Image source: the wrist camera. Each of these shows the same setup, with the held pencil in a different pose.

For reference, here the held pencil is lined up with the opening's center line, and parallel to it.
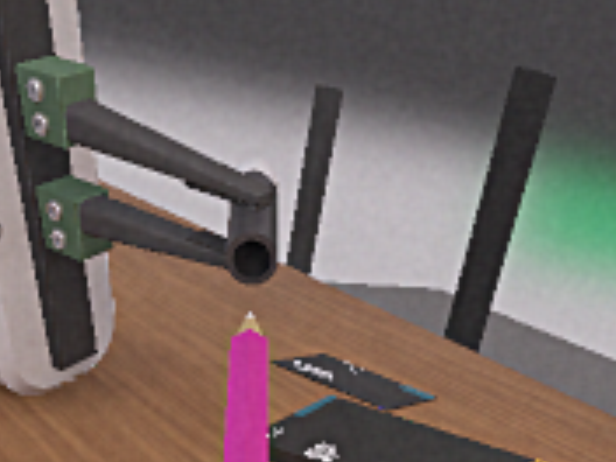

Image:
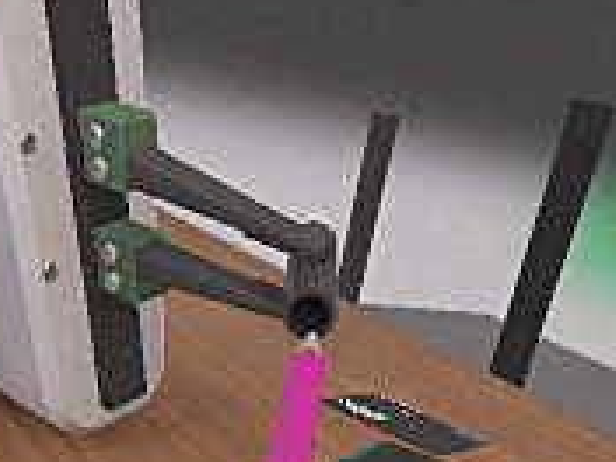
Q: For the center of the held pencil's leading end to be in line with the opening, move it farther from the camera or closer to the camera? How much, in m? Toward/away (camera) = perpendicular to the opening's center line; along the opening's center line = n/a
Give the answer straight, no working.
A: Farther, 0.002 m
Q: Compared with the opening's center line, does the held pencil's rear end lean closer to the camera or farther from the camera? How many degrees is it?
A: Closer, 1 deg
